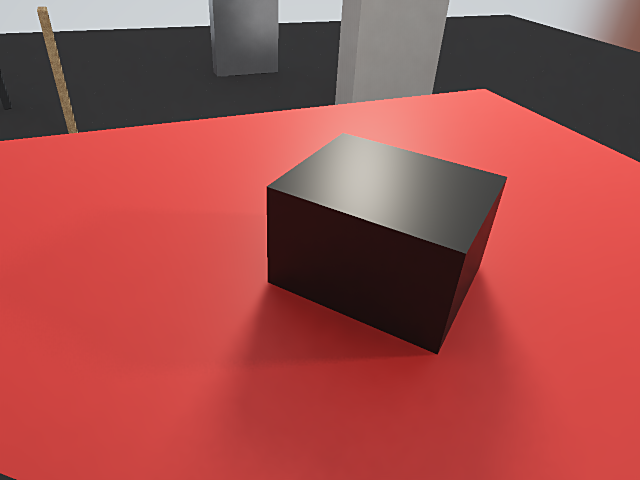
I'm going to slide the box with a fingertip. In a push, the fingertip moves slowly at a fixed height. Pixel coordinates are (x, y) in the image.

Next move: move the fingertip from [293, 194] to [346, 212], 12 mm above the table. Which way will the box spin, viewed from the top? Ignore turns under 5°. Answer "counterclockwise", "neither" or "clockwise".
clockwise
